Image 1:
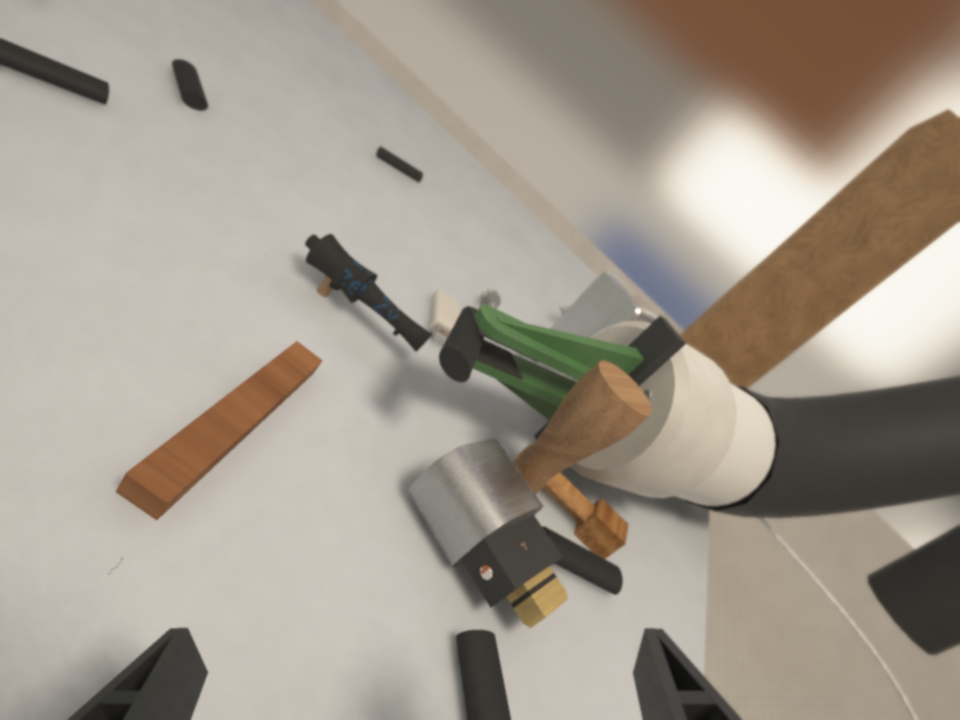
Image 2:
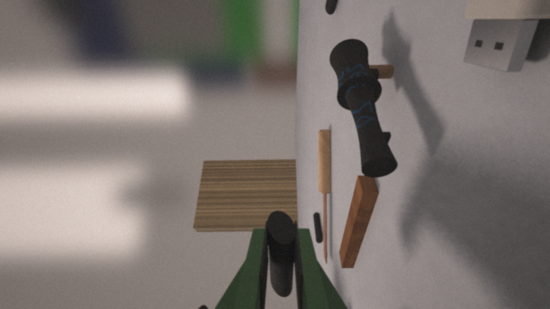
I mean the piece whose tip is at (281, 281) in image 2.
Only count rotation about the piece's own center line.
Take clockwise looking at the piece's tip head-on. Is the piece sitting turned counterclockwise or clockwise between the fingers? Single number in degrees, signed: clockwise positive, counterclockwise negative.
19
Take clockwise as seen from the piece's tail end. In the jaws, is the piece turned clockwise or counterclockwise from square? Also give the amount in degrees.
19° counterclockwise
